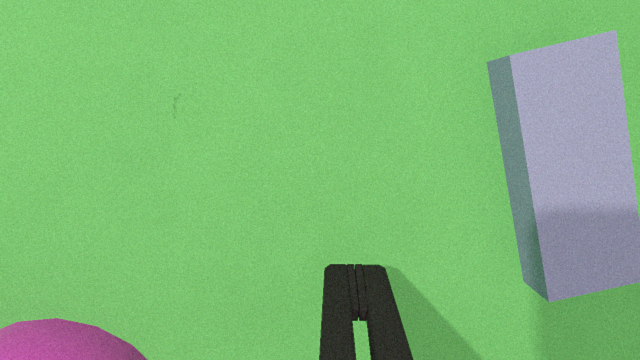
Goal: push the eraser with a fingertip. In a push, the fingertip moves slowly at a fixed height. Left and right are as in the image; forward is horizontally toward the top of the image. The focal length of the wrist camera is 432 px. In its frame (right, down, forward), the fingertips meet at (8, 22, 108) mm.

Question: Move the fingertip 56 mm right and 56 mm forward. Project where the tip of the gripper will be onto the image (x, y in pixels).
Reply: (598, 36)

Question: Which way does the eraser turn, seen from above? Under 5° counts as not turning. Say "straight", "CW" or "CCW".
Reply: CW
